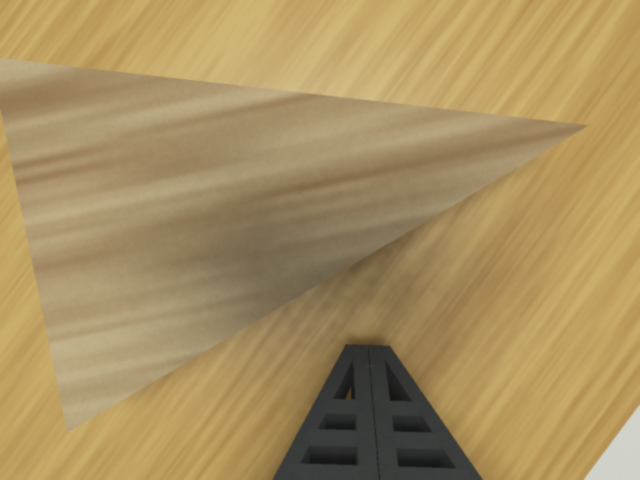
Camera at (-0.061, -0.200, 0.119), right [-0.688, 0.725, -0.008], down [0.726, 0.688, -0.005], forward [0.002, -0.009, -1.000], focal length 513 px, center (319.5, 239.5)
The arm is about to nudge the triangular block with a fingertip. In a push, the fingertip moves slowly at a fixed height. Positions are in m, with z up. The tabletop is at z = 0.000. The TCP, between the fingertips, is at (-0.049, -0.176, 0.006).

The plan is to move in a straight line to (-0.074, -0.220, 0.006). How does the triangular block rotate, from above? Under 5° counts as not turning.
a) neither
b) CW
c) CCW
c

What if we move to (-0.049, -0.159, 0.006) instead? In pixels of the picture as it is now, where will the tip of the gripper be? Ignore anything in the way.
(421, 409)

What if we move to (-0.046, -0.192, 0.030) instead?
(296, 334)

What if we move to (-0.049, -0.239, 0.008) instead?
(153, 157)
